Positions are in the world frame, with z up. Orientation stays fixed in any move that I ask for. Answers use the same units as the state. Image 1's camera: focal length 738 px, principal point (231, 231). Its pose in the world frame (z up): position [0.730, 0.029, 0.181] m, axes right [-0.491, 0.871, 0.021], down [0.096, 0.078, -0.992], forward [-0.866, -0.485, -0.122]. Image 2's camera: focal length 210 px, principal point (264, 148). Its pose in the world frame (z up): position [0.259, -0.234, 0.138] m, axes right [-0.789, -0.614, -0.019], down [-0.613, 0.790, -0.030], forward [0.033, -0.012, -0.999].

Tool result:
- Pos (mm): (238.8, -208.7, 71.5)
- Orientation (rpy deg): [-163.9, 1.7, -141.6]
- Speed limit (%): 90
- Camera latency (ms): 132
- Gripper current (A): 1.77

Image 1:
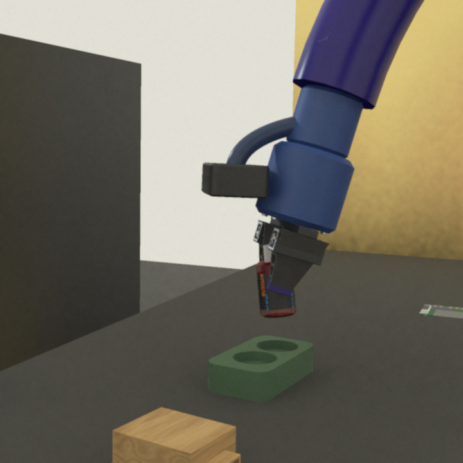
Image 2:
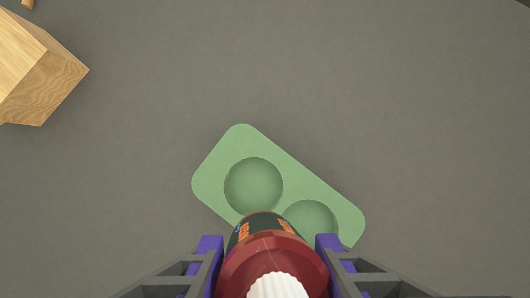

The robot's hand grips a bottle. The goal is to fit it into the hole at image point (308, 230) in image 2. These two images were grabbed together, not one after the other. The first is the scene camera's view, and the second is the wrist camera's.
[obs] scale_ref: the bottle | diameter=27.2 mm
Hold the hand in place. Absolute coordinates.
(238.8, -208.7, 71.5)
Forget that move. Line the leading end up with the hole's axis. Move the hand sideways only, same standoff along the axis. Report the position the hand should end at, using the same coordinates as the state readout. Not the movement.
(216.9, -219.4, 71.5)
